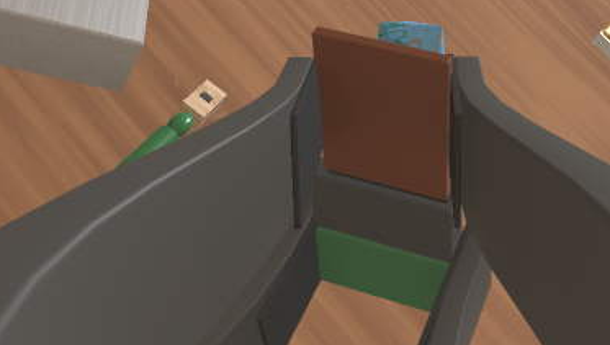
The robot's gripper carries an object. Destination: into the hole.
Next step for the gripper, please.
It's lined up and straight, so guide it straight in.
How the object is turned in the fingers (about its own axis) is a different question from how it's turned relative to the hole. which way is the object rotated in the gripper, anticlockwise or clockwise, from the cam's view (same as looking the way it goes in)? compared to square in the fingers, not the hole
clockwise
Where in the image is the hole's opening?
(385, 181)
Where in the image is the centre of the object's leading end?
(386, 181)
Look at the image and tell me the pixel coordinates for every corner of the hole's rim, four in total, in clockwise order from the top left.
(327, 160), (451, 193), (446, 203), (321, 170)
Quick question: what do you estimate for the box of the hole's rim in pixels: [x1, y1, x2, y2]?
[321, 160, 451, 203]
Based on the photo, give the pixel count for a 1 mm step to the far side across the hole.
3.9
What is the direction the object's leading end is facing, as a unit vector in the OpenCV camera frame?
[-0.01, 0.80, 0.60]
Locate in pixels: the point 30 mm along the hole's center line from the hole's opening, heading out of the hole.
(380, 53)
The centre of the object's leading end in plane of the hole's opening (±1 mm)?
yes
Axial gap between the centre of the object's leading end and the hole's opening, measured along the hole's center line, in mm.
0.2 mm
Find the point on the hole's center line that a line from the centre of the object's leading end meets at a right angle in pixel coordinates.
(385, 181)
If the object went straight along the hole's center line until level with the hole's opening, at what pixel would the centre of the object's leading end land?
(386, 181)
